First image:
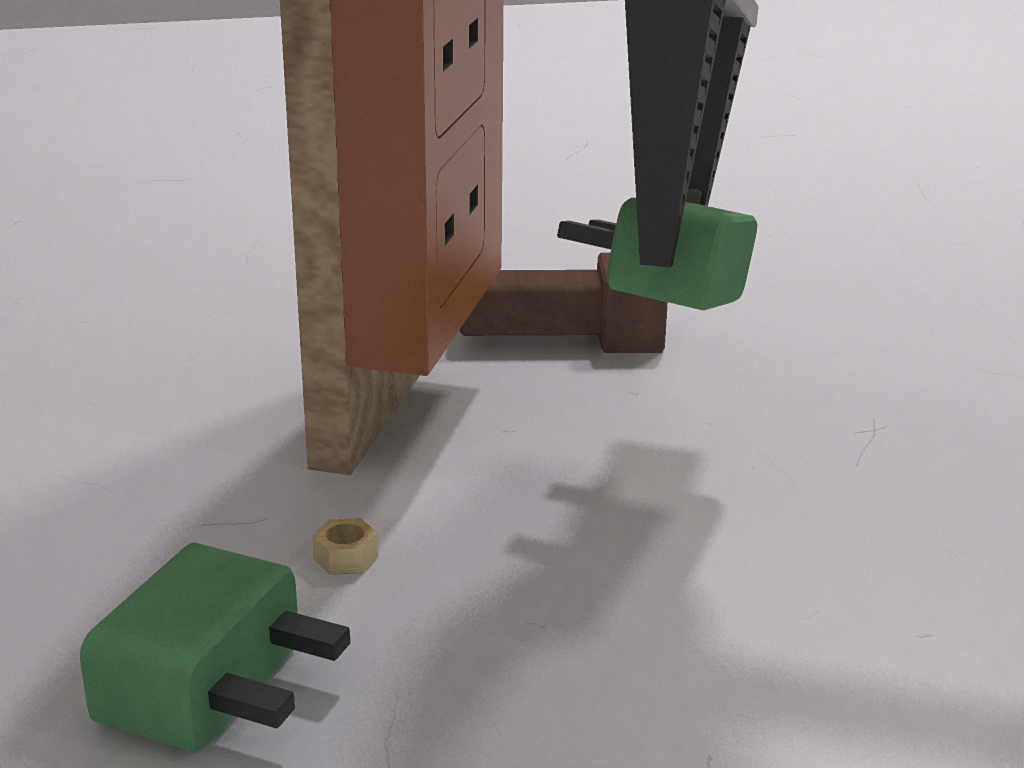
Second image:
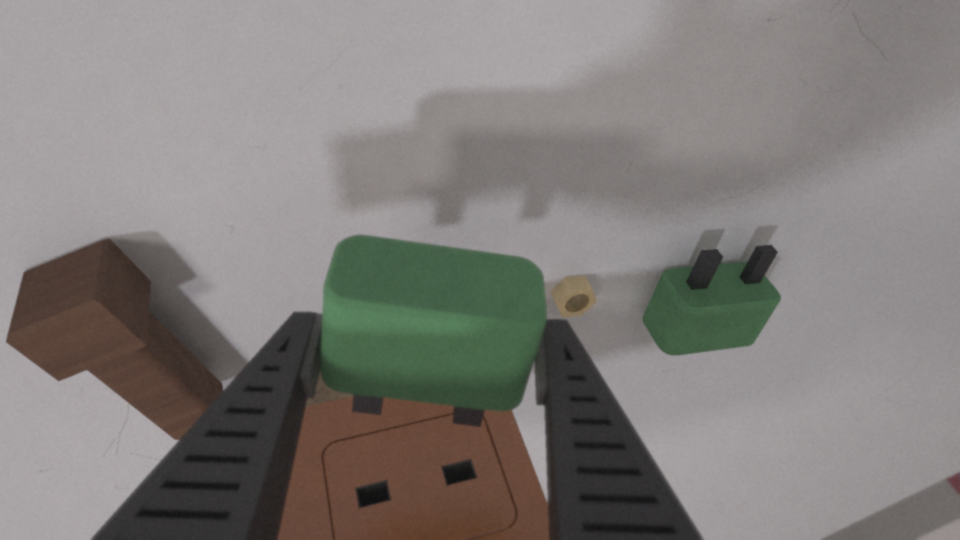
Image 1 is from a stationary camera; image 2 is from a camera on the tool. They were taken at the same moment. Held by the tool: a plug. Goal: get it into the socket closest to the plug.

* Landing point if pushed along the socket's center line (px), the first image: (460, 216)
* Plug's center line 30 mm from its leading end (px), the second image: (433, 314)
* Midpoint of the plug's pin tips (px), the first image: (576, 227)
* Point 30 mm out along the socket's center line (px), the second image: (410, 414)

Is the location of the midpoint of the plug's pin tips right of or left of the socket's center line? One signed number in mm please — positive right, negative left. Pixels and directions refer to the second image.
1.6

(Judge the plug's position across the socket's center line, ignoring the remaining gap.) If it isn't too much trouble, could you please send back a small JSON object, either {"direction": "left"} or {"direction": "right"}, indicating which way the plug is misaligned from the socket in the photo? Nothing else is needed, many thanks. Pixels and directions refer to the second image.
{"direction": "right"}
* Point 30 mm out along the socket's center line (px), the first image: (580, 225)

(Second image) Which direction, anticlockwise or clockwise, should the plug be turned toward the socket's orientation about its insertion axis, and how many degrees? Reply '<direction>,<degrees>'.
anticlockwise,18

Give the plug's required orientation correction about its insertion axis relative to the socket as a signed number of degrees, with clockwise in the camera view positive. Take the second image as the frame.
-18°
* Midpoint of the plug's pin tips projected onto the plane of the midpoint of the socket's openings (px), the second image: (423, 481)
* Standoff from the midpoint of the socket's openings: 29.6 mm
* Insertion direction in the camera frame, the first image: [-0.97, -0.12, 0.21]

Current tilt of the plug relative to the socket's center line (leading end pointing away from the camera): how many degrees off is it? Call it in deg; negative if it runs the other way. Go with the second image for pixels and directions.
-5

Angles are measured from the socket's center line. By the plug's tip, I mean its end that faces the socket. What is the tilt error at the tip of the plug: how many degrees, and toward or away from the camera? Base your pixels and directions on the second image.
5° toward the camera

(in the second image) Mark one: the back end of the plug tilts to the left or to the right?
right
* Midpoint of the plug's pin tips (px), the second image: (417, 413)

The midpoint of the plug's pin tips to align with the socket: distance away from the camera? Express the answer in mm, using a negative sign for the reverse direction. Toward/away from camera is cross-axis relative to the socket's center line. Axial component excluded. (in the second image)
-0.2
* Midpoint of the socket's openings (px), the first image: (461, 214)
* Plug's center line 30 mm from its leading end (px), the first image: (694, 253)
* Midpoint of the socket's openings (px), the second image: (416, 482)

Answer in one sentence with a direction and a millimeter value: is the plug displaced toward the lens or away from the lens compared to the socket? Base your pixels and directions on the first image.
It is displaced 1.5 mm toward the lens.

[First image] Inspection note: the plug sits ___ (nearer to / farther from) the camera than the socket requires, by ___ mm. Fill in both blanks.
Nearer to, 1.5 mm

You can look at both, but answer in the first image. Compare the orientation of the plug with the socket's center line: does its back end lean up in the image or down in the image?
Down

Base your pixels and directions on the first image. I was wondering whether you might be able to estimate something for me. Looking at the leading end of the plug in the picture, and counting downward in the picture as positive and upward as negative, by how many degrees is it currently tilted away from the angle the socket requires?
-7°
